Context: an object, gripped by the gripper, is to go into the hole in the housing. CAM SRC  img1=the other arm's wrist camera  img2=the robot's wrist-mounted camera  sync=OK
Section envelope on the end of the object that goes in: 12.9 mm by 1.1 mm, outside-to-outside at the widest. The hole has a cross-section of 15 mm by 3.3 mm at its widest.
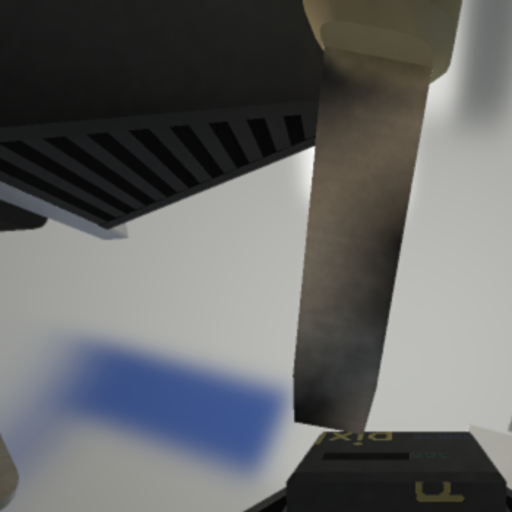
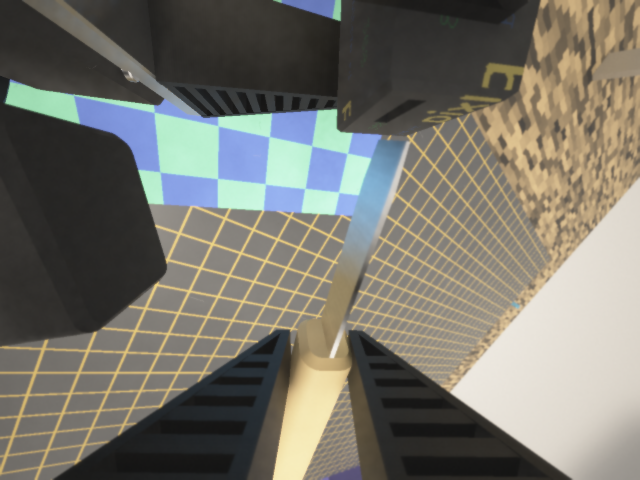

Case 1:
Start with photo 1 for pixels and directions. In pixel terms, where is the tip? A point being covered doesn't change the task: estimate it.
[329, 427]
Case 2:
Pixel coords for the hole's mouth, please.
[366, 456]
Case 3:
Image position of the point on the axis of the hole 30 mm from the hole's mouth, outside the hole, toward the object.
[364, 277]
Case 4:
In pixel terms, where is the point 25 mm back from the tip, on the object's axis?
[350, 268]
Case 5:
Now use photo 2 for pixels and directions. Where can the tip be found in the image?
[392, 140]
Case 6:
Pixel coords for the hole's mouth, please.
[396, 113]
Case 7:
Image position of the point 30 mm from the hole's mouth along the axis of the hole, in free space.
[380, 256]
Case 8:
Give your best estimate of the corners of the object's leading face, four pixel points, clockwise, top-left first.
[378, 139], [406, 141], [409, 142], [381, 139]
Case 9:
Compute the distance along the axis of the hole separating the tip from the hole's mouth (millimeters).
6.0
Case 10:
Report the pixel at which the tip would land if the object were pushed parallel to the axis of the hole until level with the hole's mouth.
[396, 102]
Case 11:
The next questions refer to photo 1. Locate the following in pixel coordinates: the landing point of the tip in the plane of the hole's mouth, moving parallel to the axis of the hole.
[329, 463]
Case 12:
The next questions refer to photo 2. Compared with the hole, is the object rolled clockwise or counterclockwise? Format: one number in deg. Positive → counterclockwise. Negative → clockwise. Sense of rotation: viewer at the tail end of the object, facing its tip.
-1
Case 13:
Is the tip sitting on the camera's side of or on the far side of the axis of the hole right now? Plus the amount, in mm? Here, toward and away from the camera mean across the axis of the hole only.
6.4 mm to the camera's side
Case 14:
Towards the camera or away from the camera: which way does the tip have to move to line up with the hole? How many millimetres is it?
6.4 mm away
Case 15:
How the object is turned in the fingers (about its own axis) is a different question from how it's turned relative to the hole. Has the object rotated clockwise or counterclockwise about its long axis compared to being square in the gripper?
Clockwise
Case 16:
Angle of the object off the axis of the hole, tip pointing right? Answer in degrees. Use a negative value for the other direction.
14
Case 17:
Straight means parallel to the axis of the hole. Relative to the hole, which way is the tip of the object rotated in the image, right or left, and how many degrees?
Right, 14 degrees
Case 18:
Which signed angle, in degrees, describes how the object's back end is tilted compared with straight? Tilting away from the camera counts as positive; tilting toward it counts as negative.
+5°
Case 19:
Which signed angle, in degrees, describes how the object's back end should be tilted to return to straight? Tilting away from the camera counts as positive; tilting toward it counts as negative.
-5°
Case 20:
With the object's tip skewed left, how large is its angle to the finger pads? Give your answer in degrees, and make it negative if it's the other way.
-12
